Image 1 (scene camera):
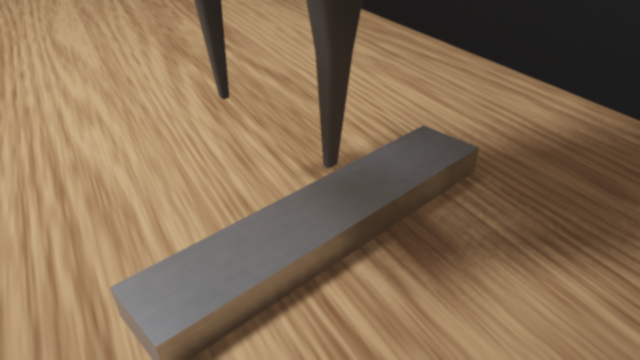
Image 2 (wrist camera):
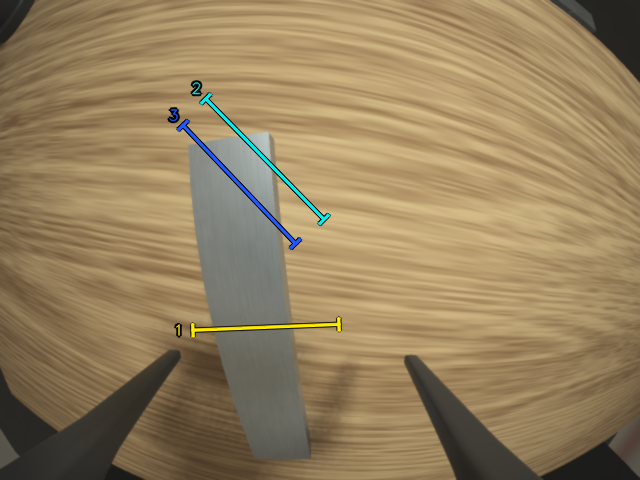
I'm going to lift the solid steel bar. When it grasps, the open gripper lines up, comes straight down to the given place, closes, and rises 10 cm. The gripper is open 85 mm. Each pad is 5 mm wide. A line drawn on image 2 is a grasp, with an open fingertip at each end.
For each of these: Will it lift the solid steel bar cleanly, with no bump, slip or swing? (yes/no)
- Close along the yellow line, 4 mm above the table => yes
